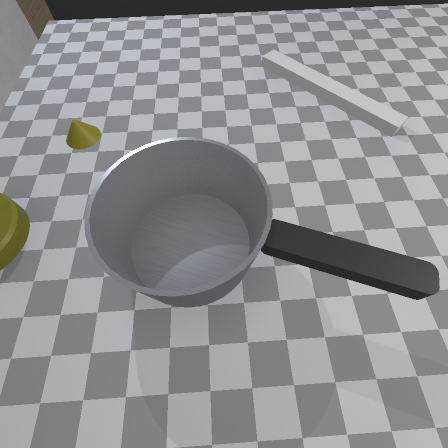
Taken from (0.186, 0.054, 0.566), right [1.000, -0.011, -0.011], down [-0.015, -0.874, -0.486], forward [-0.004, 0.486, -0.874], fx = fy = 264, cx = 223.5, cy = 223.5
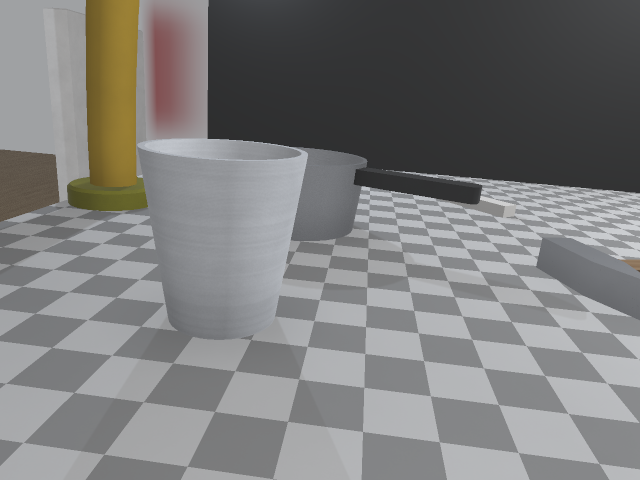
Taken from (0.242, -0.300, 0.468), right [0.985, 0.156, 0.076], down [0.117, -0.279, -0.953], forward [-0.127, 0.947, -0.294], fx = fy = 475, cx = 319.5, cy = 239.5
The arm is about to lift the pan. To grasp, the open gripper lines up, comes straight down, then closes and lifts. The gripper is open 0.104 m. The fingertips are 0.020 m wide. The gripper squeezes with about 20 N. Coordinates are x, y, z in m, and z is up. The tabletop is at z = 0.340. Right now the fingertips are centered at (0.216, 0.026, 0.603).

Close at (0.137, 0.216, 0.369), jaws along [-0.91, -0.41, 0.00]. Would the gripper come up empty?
Yes.

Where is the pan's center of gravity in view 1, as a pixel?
(194, 232)
